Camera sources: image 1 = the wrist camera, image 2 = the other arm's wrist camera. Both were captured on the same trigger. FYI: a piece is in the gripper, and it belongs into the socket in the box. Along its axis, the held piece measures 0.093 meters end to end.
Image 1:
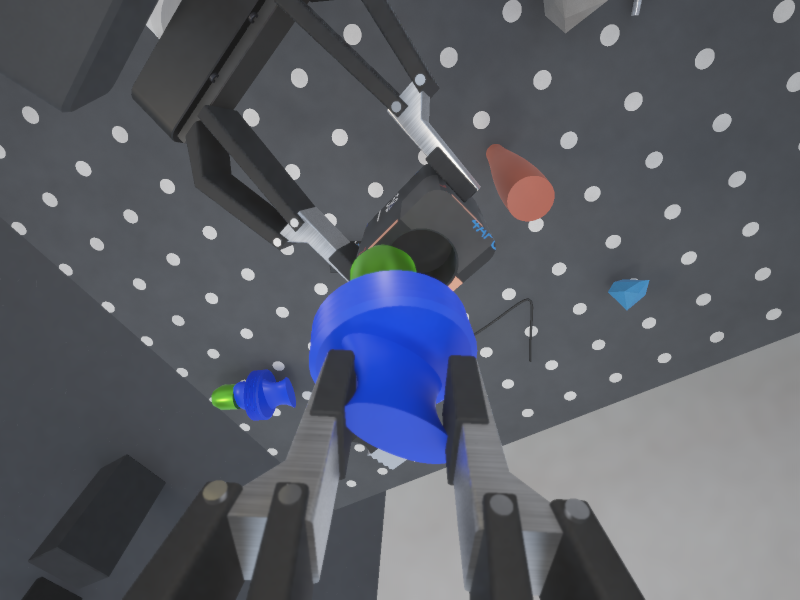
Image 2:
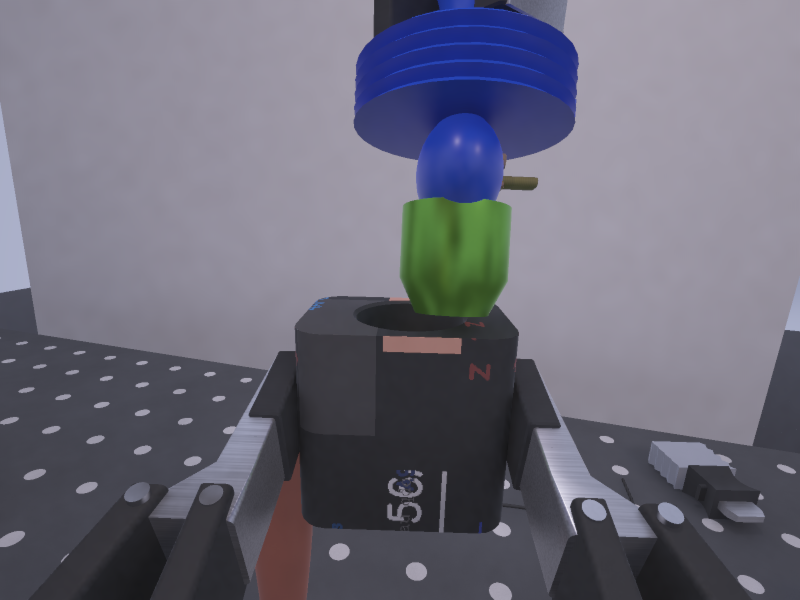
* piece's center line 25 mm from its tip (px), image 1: [385, 295]
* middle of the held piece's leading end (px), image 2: [451, 313]
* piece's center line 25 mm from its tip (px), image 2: [455, 223]
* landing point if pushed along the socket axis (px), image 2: [450, 329]
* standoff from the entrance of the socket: 4.4 mm
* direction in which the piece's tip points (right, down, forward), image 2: [-0.05, 1.00, 0.04]
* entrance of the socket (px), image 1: [421, 264]
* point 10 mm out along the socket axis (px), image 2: [411, 282]

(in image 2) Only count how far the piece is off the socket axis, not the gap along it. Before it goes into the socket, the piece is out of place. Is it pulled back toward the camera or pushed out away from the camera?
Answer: Pulled back

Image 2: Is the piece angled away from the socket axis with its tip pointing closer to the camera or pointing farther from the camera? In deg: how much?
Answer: 12° closer

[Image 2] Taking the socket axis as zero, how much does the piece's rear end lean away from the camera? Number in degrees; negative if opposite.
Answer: 12

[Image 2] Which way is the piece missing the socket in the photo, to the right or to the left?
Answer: It's missing it to the right.

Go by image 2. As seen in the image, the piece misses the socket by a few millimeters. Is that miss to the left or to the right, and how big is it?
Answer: To the right, 12.0 mm
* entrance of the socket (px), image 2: [410, 313]
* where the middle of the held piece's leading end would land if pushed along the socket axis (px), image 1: [382, 259]
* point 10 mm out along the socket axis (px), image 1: [421, 273]
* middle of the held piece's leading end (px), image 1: [381, 263]
